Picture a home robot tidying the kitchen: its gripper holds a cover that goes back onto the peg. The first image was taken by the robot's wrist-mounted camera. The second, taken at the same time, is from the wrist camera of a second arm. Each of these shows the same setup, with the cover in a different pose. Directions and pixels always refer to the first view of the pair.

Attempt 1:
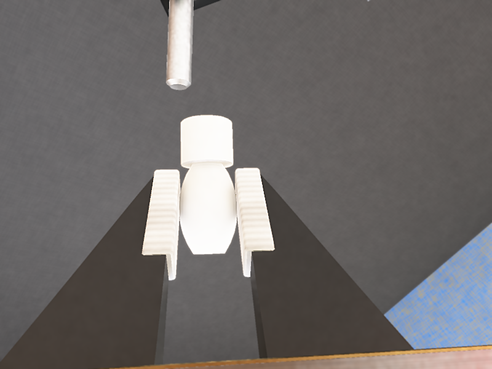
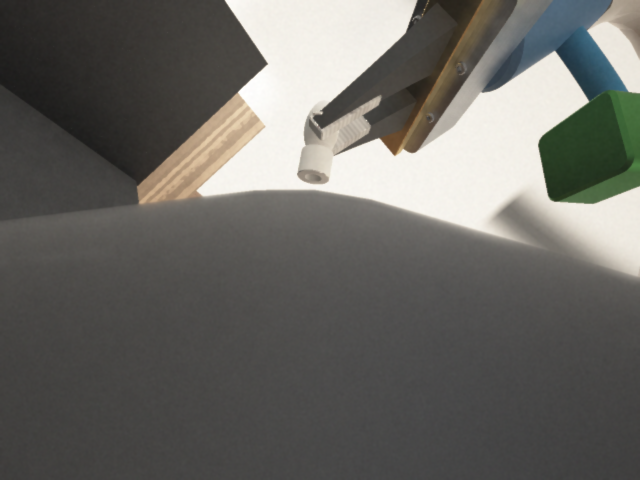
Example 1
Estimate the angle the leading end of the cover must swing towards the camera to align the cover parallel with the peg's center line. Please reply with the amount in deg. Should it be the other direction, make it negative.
1
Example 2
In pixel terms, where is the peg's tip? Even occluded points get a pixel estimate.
[178, 87]
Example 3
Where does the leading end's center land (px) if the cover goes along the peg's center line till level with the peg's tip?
[207, 92]
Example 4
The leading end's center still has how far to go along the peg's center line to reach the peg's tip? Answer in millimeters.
8.7 mm

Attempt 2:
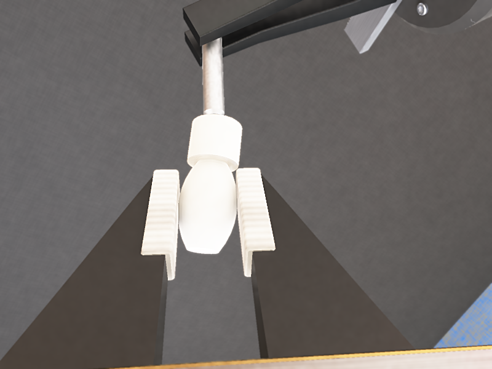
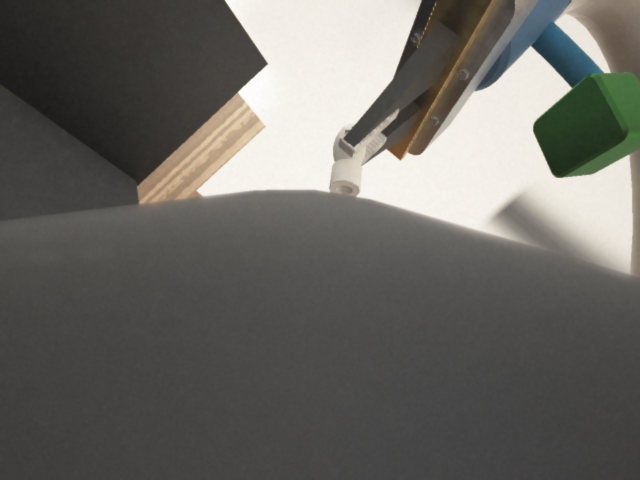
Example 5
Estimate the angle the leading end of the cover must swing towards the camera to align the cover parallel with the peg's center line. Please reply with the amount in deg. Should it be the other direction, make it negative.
1
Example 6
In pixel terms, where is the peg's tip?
[214, 116]
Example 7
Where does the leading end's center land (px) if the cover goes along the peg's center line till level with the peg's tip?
[216, 98]
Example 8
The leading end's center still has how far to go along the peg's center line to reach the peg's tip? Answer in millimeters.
8.5 mm

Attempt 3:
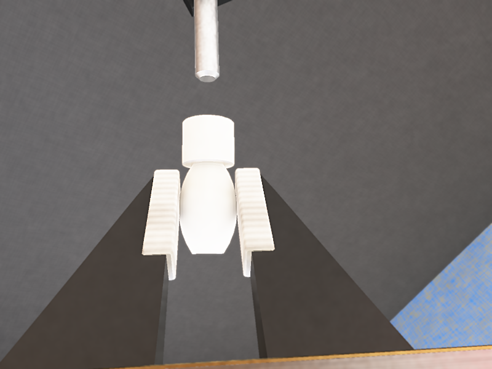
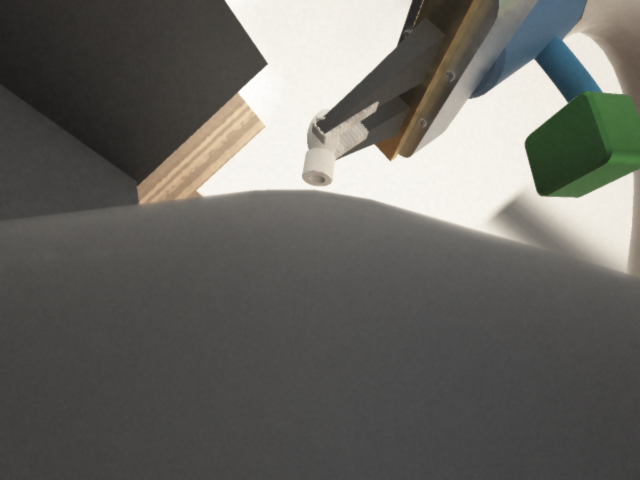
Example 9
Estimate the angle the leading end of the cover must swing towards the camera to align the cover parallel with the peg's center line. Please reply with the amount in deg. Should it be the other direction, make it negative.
0
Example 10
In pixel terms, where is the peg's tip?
[207, 78]
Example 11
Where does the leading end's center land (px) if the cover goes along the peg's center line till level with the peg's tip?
[207, 81]
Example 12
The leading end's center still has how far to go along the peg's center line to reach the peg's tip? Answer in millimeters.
12.1 mm
